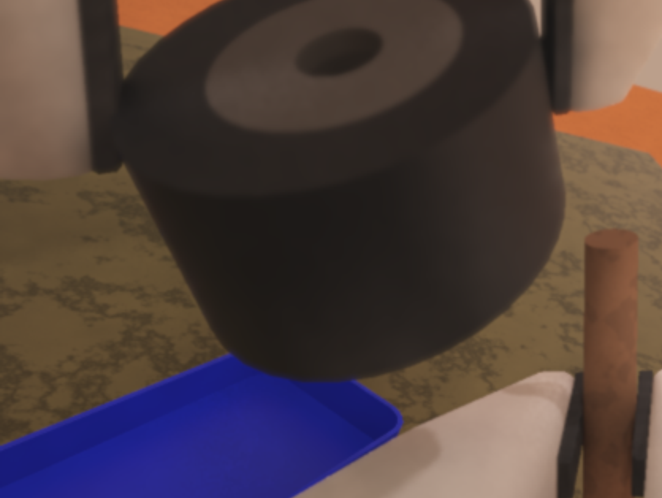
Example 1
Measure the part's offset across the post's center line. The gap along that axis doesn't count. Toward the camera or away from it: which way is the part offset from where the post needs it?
Toward
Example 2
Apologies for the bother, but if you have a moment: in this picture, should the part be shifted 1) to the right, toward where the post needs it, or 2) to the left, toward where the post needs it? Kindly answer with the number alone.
1
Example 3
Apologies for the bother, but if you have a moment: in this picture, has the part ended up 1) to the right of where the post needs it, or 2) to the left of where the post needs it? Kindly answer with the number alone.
2
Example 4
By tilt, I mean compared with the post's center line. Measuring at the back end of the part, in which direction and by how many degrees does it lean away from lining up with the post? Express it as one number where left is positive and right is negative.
+8°
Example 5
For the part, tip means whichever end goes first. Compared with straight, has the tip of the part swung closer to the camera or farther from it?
farther
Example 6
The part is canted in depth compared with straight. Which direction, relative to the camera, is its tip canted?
Away from the camera
